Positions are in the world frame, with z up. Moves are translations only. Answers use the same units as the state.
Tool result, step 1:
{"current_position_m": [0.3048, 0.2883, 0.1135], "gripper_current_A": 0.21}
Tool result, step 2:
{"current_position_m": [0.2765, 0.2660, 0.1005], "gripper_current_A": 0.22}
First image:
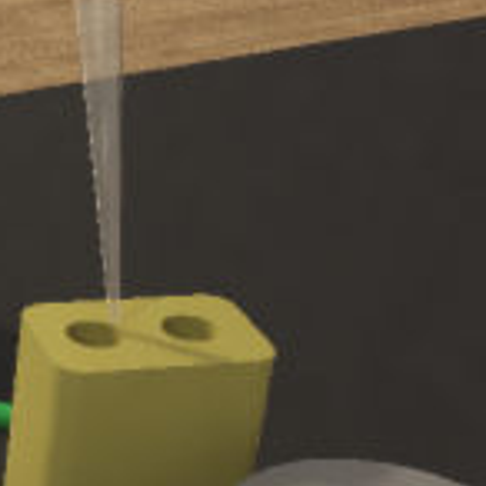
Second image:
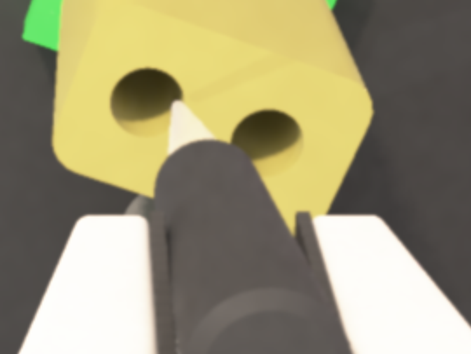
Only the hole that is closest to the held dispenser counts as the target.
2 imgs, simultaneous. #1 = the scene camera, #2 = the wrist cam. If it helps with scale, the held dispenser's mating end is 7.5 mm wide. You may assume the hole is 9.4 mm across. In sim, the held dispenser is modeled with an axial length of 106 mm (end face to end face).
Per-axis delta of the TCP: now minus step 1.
[-0.0283, -0.0223, -0.0130]

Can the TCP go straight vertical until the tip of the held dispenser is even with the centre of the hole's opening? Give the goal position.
[0.2765, 0.2660, 0.0993]
